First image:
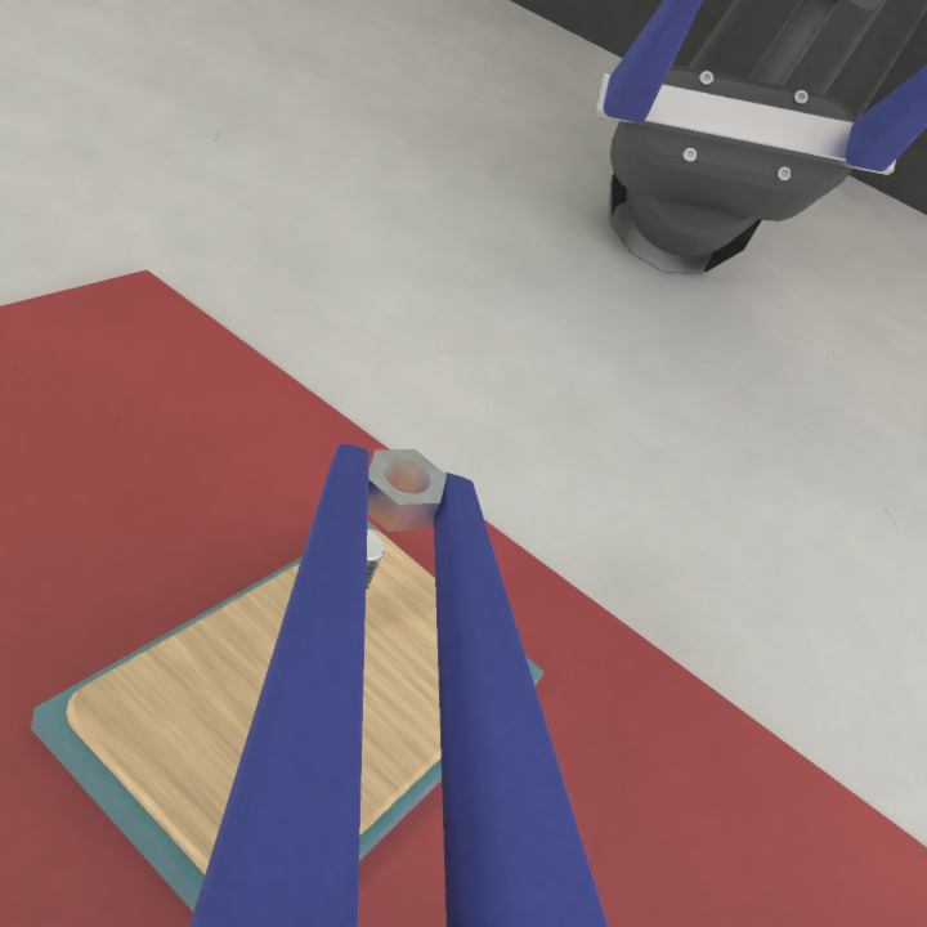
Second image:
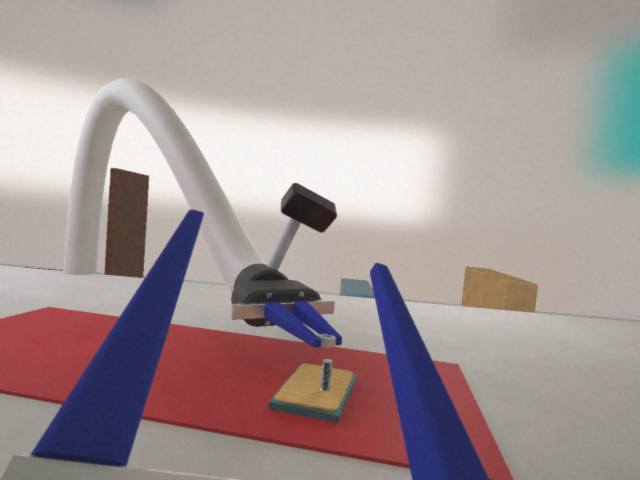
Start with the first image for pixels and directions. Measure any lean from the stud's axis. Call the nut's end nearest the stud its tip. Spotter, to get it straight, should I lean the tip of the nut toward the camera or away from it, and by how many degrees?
Toward the camera, 3.5°
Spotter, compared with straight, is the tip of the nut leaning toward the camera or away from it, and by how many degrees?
Away from the camera, 3.5°
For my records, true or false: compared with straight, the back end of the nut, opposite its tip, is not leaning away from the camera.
True
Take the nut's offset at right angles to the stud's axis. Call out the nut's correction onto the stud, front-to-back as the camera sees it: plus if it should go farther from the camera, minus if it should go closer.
+1 mm
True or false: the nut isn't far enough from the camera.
True
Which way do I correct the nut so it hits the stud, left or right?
left
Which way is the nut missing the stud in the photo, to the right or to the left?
It's missing it to the right.
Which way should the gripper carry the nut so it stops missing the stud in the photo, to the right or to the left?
It should carry it to the left.
